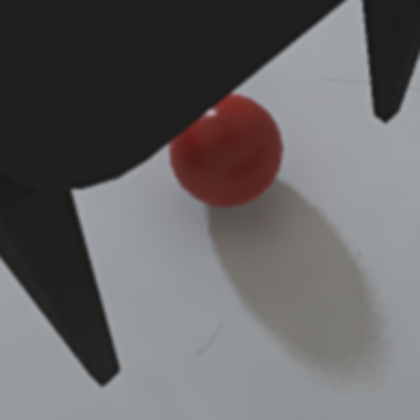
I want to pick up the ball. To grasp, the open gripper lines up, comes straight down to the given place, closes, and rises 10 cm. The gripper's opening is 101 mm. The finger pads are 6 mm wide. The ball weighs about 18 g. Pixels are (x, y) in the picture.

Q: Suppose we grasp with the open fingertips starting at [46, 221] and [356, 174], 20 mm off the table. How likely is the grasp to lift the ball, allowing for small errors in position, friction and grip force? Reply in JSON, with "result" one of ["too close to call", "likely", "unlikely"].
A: {"result": "unlikely"}
